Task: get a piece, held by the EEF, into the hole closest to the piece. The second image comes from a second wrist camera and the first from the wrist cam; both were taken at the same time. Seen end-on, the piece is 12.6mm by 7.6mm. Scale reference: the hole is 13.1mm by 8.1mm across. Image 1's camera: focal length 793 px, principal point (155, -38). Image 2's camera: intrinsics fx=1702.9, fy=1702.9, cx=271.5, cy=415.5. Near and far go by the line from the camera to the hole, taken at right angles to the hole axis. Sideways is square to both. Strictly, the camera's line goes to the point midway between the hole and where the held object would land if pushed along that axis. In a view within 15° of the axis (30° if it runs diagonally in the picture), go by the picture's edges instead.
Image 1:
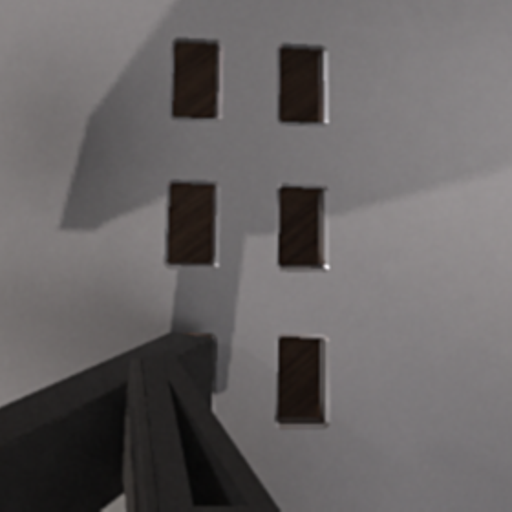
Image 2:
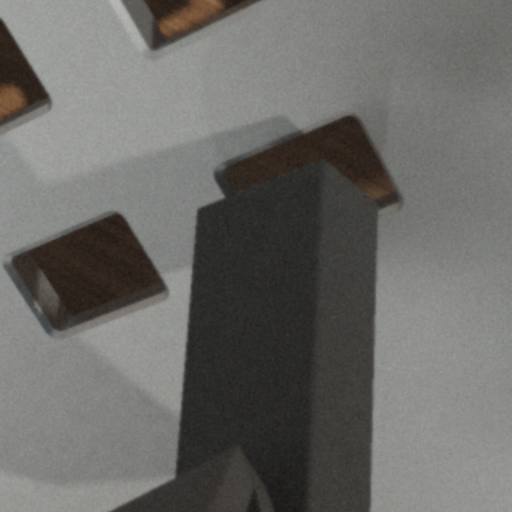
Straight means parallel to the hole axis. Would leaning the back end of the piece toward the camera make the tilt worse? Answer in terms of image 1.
Yes
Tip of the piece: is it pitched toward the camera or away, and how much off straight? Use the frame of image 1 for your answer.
Away, 20°
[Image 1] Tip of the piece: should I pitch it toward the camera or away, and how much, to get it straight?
Toward, 20°
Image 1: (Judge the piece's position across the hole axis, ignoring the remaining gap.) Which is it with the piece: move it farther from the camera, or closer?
Move it farther from the camera, 0.9 mm.
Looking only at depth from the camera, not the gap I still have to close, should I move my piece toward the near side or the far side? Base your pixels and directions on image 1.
Toward the far side.
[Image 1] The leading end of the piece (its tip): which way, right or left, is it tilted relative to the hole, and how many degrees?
Right, 26°
